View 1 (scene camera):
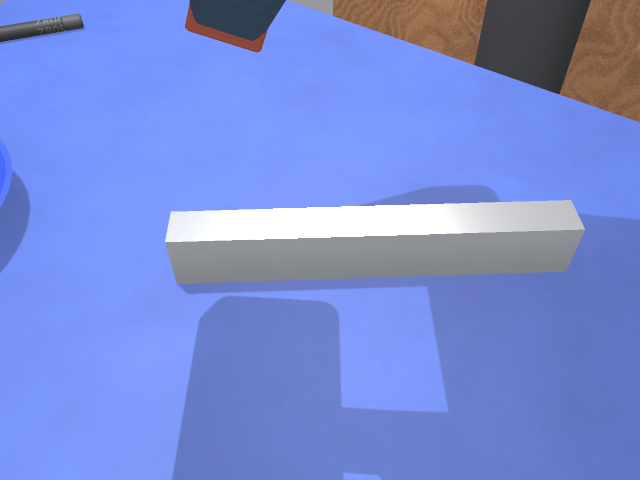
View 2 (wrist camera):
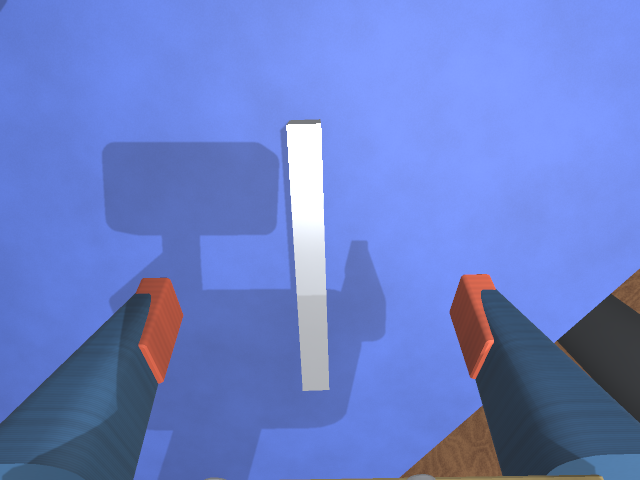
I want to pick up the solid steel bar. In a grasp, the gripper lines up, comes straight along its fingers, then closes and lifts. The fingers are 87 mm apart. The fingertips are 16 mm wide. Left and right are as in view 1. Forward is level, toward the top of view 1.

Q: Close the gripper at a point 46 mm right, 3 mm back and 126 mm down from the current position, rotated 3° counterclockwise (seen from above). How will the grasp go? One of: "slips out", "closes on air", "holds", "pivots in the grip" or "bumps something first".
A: holds
